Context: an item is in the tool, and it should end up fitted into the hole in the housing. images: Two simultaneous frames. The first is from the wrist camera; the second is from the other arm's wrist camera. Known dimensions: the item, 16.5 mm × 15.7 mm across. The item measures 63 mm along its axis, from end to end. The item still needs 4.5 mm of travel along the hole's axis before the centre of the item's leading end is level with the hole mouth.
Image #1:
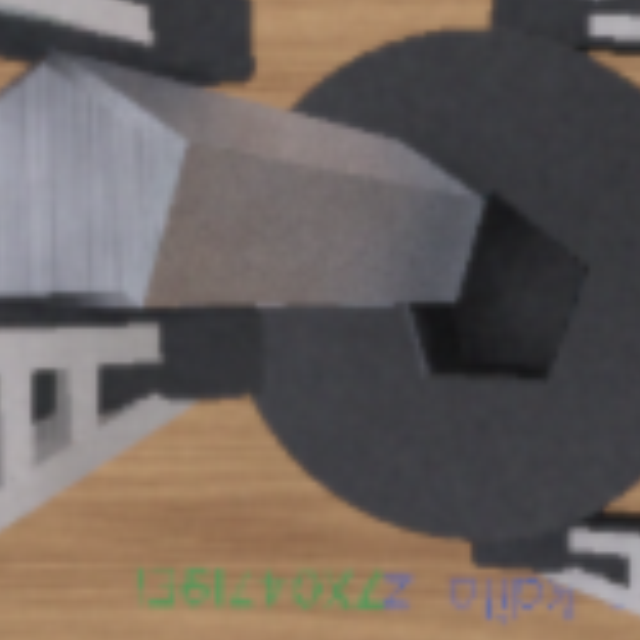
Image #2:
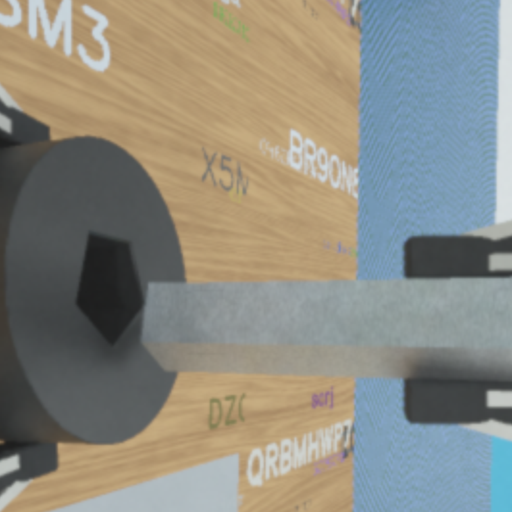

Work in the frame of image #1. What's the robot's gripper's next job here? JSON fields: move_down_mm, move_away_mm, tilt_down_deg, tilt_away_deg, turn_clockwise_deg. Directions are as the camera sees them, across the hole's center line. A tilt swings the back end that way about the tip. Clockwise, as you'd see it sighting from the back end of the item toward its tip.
{"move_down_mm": 6.9, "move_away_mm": -6.5, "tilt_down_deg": 2, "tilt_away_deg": -2, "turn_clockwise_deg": 4}
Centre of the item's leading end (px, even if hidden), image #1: [405, 231]
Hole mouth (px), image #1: [488, 294]
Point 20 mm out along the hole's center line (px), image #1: [431, 304]
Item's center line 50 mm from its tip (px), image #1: [152, 202]
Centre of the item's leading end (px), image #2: [159, 322]
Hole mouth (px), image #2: [113, 287]
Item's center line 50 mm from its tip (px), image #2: [452, 324]
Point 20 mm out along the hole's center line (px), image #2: [221, 280]
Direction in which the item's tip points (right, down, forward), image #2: [-0.95, -0.01, 0.30]
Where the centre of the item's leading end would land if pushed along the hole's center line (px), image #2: [137, 323]
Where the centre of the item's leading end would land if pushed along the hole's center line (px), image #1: [419, 231]
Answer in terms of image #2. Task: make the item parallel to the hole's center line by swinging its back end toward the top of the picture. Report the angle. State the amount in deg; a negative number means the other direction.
2
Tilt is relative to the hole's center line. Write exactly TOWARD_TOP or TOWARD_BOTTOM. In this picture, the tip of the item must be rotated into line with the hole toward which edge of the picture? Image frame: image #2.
TOWARD_BOTTOM
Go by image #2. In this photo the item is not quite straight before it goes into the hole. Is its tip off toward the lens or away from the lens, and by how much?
Toward the lens, 2°
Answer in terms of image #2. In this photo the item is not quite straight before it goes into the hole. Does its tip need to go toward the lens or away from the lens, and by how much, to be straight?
Away from the lens, 2°
